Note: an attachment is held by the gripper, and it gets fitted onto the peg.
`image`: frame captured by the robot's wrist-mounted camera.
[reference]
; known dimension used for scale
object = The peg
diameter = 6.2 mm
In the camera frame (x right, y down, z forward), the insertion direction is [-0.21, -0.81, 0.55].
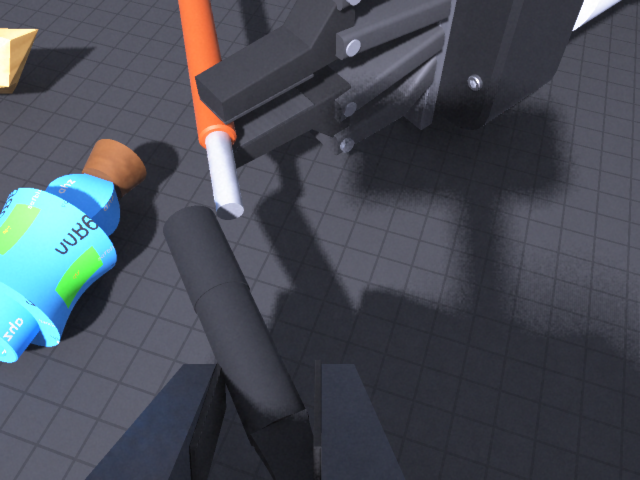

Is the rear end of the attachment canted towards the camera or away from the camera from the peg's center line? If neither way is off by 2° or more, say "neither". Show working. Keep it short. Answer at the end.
If it were straight, the attachment would be seen about 53° from end-on
It's seen about 52° from end-on
Its rear end leans 53 - 52 = 1° towards the camera, so its leading end points away from the camera
Answer: neither
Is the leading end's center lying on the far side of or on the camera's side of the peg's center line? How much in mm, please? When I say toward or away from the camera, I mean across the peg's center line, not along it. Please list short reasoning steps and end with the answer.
Leading end at x=189, y=223, peg at x=230, y=211
Gap along the axis ≈ 5.1 mm
Pushed straight on, it lands at x=186, y=205
Its miss has a component of 12.3 px towards the camera
Scale that way ≈ 2.77 px/mm
Offset = 12.3 / 2.77 = 4.4 mm
Answer: camera's side, 4.4 mm
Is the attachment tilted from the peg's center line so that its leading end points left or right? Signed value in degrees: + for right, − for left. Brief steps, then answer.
Leading end at x=189, y=223
50 mm back along its center line: x=280, y=432
If it were straight, that would be at x=217, y=454
The difference has a component of 66.1 px right
At about 5.86 px/mm, that's 66.1 / 5.86 = 11.3 mm
Its rear end leans asin(11.3 / 50) = 13° that way, so its leading end points left
Answer: -13
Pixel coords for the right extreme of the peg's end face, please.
x=243, y=209
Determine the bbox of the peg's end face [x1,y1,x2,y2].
[216, 203, 243, 219]
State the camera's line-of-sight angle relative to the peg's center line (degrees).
52°
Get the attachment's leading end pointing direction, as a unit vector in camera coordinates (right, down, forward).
[-0.43, -0.74, 0.52]
